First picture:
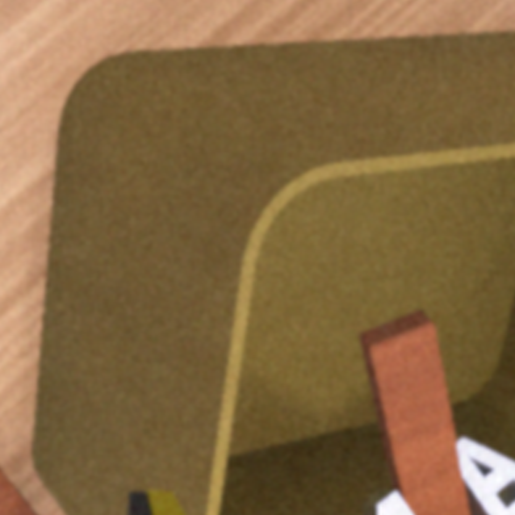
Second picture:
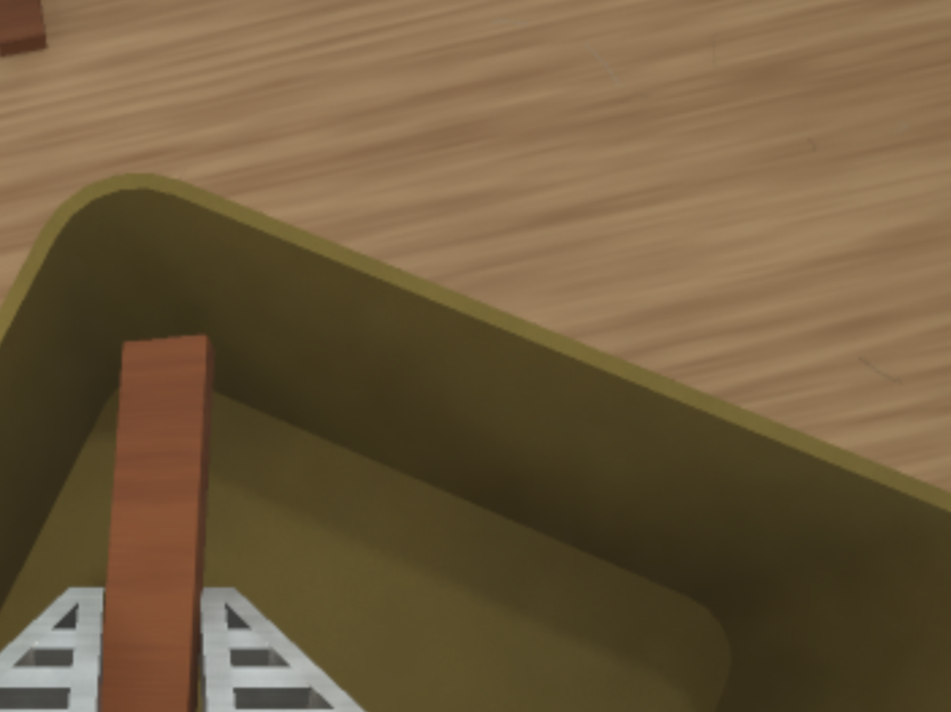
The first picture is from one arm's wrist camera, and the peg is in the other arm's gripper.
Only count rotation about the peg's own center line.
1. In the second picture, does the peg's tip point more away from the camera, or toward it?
away

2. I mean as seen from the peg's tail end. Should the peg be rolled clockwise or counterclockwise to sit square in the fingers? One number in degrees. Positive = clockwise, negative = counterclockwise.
17.0

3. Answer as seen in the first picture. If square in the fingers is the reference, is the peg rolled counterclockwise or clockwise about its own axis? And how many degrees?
17.0 degrees clockwise

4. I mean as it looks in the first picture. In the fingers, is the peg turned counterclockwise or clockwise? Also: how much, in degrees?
17.0 degrees clockwise
